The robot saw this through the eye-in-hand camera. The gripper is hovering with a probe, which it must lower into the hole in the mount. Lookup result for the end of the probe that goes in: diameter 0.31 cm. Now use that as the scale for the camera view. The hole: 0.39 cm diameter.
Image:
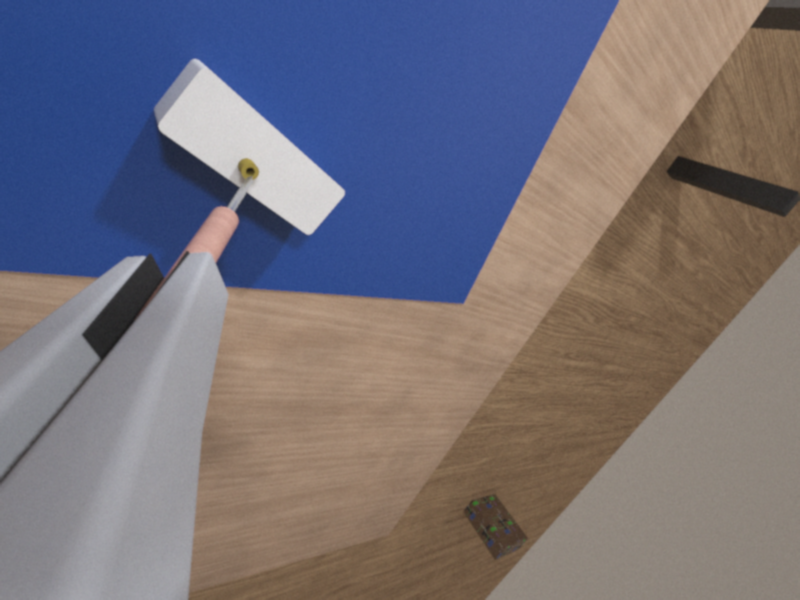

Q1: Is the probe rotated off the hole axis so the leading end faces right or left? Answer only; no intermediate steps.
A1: Right
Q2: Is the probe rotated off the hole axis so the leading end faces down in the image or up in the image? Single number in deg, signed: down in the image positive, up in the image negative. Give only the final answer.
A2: -1
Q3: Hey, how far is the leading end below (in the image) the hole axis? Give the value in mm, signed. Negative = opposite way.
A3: 2.1
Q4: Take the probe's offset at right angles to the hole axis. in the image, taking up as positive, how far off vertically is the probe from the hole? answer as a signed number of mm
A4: -2.1 mm
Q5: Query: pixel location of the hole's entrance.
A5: [250, 171]
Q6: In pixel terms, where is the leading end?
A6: [251, 176]
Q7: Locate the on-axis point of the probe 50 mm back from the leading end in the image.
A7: [215, 233]
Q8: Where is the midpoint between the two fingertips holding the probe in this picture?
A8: [180, 275]
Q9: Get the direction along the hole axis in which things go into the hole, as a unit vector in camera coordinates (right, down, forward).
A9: [-0.49, -0.53, 0.69]
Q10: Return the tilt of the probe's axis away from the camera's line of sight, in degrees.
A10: 28°
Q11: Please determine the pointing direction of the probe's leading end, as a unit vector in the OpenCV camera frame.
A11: [-0.04, -0.62, 0.78]
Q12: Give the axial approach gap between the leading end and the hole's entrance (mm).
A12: 0.3 mm
